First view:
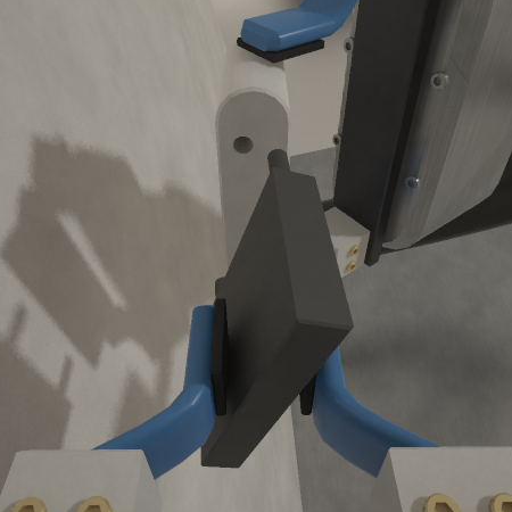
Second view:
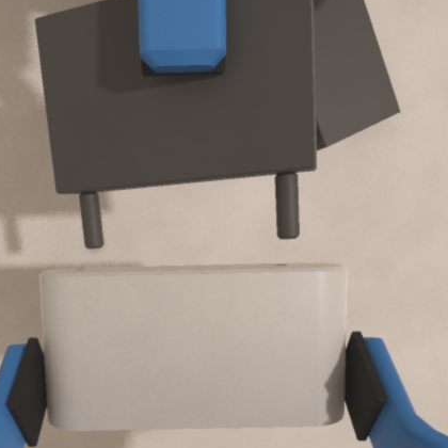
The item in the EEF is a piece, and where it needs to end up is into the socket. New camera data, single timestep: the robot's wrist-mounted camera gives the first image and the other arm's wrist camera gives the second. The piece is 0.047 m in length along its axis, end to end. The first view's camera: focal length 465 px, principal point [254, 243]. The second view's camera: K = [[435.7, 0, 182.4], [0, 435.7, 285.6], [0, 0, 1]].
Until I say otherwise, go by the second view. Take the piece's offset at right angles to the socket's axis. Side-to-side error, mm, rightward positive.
2 mm
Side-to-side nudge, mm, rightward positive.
-2 mm
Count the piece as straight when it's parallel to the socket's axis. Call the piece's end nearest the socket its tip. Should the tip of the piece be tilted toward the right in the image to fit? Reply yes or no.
no
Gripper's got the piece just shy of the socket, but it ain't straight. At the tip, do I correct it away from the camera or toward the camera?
Toward
